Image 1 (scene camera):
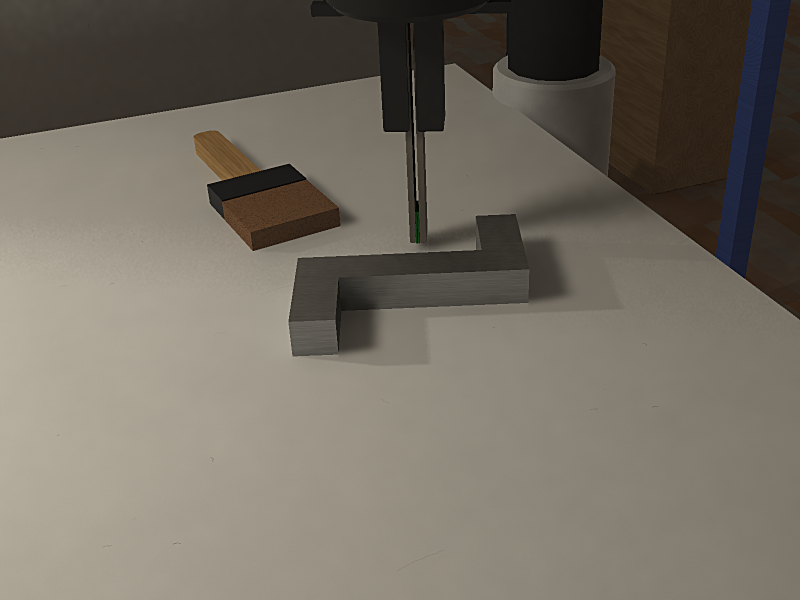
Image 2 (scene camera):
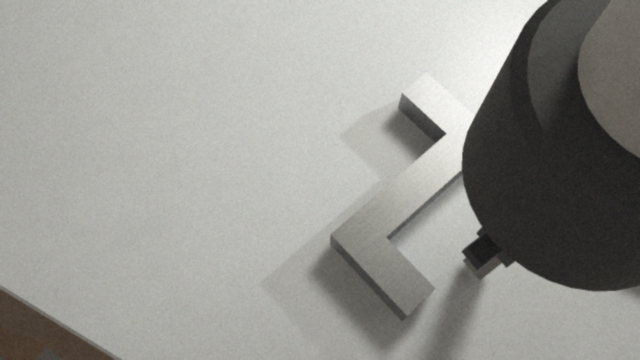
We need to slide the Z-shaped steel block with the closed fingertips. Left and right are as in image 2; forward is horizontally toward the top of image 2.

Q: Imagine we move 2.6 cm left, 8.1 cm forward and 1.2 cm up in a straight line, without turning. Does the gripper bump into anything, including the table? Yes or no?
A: Yes
